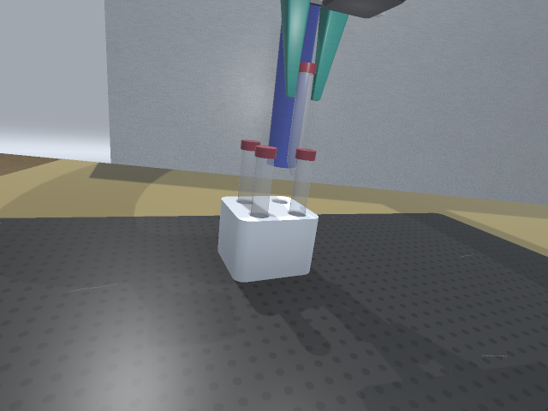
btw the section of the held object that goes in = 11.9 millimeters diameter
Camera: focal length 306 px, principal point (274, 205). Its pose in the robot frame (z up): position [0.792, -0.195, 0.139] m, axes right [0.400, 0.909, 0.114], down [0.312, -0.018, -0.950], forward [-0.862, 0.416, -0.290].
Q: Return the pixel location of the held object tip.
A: (292, 174)

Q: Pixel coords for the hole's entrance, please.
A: (280, 201)

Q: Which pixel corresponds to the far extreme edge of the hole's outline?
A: (280, 198)

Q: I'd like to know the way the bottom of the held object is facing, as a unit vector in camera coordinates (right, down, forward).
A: [-0.11, 0.95, 0.29]

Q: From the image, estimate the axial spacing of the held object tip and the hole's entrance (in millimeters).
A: 22 mm

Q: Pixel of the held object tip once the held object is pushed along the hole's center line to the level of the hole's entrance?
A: (288, 200)

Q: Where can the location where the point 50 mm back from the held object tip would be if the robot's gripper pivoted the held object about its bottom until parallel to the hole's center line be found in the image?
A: (300, 111)

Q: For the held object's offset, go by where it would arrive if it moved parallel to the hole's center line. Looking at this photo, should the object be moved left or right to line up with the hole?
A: It should be moved left.

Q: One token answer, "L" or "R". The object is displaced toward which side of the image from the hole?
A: R

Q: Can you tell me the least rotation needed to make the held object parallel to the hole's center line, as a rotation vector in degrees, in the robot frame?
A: [0, 0, 0]

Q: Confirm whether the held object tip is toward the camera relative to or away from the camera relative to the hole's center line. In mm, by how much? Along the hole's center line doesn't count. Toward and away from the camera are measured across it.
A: Hard to tell from this view: probably between 0 mm and 13 mm away. I'd look again from closer, or from another side.

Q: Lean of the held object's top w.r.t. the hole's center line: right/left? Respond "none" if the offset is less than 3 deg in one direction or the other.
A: none

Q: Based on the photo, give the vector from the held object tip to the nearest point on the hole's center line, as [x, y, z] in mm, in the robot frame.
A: [2.3, -9.3, 0.0]

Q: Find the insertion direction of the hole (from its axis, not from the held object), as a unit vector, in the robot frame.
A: [0.00, 0.00, -1.00]
